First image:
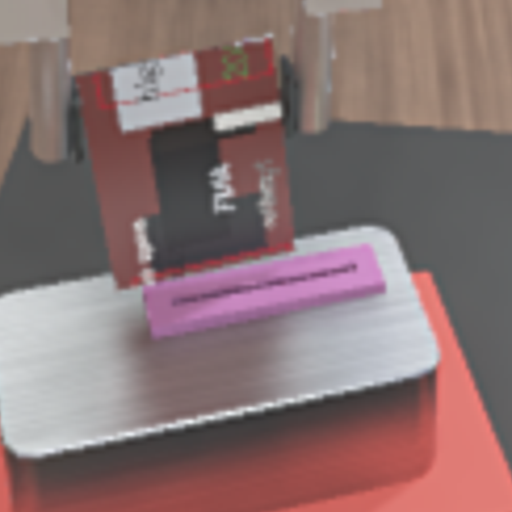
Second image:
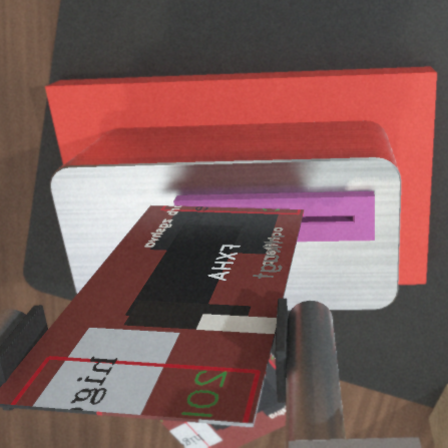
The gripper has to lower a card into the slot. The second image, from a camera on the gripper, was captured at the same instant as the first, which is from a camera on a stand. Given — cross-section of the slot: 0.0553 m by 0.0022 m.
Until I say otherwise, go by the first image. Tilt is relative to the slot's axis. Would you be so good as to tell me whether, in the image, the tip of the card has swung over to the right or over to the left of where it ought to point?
It has swung 3.5° over to the right.
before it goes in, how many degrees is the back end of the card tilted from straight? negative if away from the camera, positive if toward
+2.7°
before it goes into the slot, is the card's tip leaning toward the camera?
no
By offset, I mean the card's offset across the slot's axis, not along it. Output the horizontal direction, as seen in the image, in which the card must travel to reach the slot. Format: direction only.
right
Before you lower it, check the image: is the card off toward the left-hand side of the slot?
Yes
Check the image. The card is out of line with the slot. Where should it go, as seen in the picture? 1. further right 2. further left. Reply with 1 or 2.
1
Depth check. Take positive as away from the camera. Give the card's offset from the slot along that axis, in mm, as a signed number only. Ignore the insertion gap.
+4.0
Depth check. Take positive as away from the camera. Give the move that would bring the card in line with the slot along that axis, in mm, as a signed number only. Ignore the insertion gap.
-4.0
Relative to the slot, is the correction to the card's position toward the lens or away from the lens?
Toward the lens
